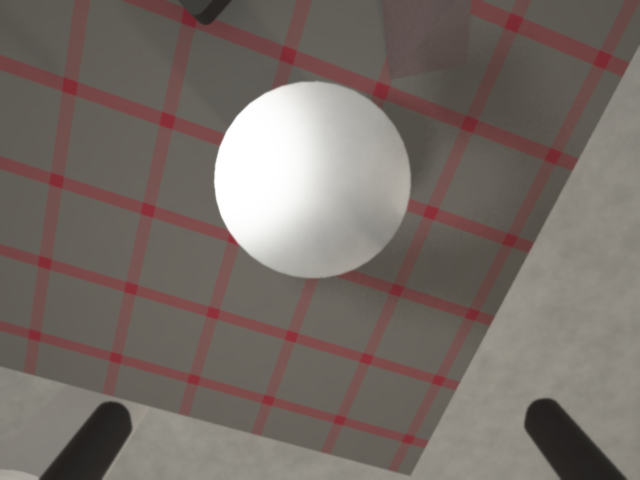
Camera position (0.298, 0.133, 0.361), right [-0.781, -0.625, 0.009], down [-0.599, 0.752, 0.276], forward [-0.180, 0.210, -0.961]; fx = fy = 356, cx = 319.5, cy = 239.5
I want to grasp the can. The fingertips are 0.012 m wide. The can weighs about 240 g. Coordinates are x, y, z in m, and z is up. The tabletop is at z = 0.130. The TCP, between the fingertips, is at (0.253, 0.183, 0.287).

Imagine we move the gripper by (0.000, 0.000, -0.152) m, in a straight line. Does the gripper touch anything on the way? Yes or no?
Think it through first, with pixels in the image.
Path of the gripper's tip: (328, 414) to (321, 243)
Height above the table: 0.157 m to 0.005 m
After 0.097 m, the body of the gripper hits the can at (298, 82).
Answer: Yes

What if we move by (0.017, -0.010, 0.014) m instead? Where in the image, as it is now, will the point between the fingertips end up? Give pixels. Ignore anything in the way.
(300, 391)

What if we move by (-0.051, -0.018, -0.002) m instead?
(515, 460)

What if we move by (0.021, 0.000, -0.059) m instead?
(282, 277)

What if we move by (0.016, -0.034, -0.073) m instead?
(344, 212)

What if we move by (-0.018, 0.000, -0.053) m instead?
(358, 339)

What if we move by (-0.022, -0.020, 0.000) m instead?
(446, 407)

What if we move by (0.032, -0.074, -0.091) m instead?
(372, 113)
